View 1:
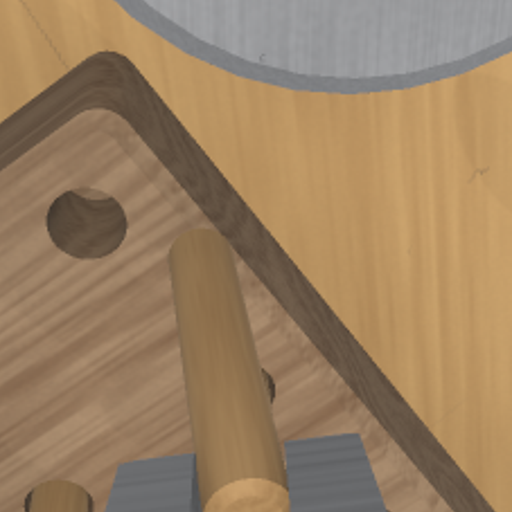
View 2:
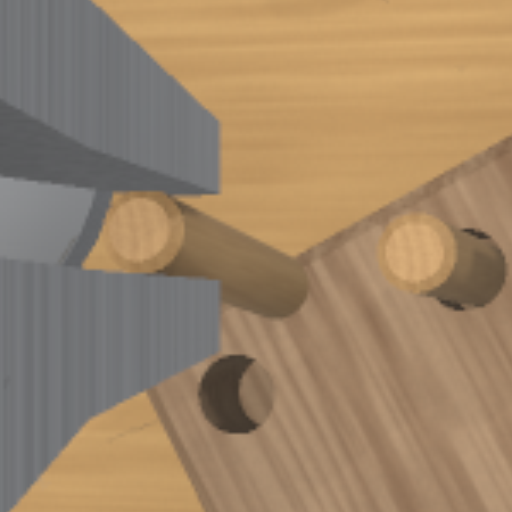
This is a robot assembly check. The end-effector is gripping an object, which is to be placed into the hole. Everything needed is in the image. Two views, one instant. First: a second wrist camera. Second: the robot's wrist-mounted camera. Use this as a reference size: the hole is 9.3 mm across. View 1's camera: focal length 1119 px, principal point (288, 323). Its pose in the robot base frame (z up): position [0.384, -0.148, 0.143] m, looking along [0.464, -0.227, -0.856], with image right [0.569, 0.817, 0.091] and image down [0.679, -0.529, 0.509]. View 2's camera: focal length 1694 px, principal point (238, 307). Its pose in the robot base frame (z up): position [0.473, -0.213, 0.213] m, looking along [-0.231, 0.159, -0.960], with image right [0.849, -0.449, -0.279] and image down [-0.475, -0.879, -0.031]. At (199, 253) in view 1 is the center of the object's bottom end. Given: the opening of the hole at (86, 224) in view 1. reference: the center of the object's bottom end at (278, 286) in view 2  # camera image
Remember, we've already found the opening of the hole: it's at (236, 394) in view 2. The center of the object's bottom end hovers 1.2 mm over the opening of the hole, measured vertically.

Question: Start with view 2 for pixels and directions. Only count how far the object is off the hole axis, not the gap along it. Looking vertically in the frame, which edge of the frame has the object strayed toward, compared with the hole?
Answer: The top edge
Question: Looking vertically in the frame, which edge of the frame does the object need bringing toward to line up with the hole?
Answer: The bottom edge
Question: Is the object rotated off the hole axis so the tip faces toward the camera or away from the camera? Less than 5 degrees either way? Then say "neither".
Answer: neither
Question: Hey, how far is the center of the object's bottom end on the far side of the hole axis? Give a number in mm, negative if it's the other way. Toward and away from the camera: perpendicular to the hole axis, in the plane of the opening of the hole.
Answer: -4.8
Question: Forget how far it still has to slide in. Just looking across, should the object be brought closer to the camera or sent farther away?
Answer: farther away
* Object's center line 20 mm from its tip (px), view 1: (216, 340)
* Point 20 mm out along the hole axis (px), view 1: (74, 309)
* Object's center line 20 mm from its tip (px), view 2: (230, 267)
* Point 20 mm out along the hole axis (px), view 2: (183, 397)
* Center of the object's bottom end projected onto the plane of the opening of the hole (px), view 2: (281, 287)
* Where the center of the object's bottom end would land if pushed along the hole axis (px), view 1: (199, 248)
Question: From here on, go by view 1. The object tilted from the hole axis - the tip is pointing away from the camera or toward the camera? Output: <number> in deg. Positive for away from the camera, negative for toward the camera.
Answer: 0
